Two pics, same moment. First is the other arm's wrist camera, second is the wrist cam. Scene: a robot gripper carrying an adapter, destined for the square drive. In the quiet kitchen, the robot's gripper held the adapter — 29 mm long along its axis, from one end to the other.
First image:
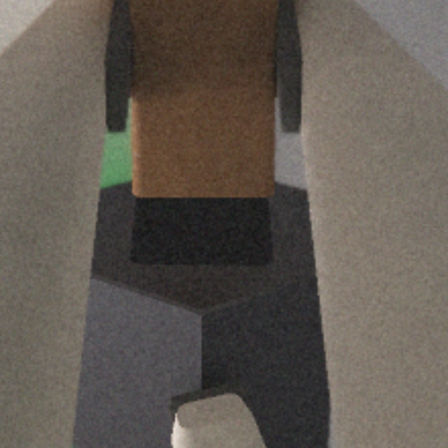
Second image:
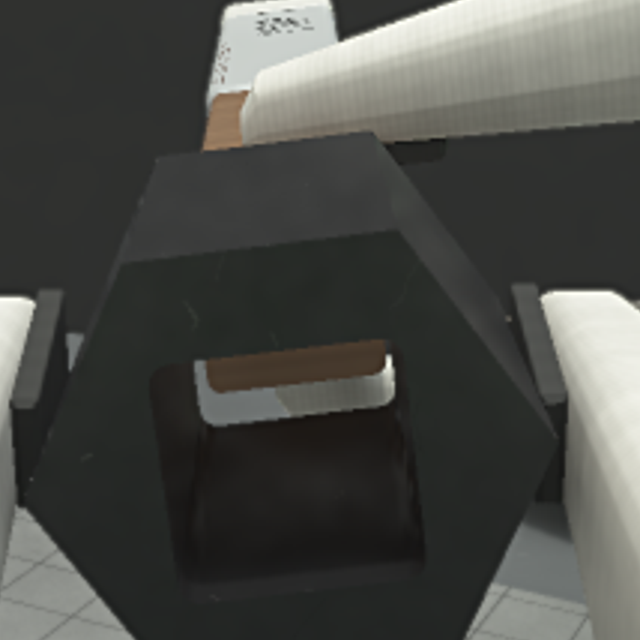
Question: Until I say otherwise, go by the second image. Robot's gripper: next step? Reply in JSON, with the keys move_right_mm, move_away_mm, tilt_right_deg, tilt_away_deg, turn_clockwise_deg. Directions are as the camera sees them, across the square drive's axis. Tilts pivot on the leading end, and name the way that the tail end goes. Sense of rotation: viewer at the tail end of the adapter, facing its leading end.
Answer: {"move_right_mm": 0.0, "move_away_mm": 0.1, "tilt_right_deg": 0, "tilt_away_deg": 0, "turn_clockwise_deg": 0}
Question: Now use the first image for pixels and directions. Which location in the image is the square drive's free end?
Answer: [203, 163]
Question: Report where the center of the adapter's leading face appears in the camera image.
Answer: [202, 227]
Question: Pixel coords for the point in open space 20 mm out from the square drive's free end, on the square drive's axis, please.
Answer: [203, 348]
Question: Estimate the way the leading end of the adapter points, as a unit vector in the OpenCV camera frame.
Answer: [0.01, -0.95, -0.30]
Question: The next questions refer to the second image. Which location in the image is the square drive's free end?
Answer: [287, 297]
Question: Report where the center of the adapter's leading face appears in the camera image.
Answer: [287, 321]
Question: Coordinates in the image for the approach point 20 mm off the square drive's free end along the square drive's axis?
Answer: [289, 385]
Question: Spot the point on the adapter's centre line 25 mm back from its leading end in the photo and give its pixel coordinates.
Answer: [288, 446]
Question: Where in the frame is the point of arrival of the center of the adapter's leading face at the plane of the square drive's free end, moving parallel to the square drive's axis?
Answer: [286, 295]
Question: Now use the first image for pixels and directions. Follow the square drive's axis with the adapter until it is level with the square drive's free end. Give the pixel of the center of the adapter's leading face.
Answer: [202, 163]
